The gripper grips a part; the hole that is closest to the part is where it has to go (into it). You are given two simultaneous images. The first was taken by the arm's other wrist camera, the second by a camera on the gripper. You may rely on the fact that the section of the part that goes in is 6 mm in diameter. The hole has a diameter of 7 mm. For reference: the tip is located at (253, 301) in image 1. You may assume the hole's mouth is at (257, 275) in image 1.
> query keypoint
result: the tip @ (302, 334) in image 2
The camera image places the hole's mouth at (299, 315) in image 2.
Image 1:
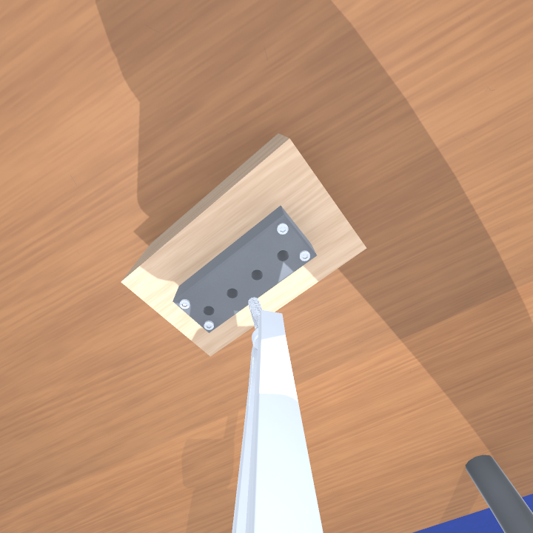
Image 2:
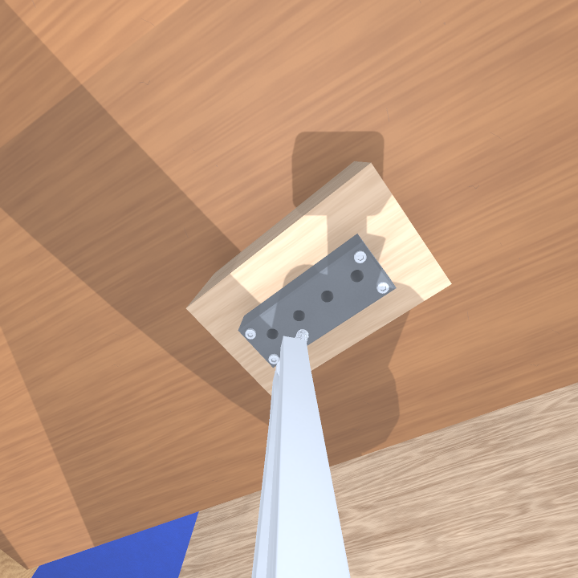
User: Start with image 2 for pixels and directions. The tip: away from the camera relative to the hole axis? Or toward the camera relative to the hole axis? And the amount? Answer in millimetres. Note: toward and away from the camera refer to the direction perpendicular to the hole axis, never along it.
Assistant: Toward, 2.6 mm
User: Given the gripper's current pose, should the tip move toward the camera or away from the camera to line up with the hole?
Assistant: Away
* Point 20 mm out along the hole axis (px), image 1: (258, 292)
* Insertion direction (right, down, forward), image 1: [-0.06, -0.44, 0.90]
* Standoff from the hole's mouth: 25.3 mm
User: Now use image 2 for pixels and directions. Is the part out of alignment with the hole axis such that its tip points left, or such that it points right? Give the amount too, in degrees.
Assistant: Hard to tell from this view: somewhere between 16 deg left and 17 deg right. I'd look again from closer, or from another side.
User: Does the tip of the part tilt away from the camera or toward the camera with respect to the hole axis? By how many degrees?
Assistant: Unclear from this view: probably between 20 deg toward and 17 deg away. I'd look again from closer, or from another side.
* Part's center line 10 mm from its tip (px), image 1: (257, 313)
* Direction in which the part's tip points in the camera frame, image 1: [-0.21, -0.45, 0.87]
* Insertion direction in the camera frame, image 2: [0.06, -0.37, 0.93]
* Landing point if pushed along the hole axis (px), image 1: (252, 278)
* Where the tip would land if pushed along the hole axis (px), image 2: (303, 311)
